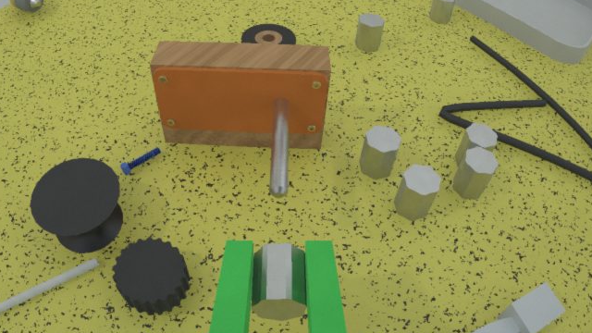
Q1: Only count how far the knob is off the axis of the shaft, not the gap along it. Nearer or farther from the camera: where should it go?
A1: nearer
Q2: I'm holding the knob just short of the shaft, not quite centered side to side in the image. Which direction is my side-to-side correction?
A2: Leftward.
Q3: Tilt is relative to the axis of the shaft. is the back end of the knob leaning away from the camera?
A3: no
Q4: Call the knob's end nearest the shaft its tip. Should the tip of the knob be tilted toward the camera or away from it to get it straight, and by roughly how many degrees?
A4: Toward the camera, 4°
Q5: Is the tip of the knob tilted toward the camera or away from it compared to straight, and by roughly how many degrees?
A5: Away from the camera, 4°
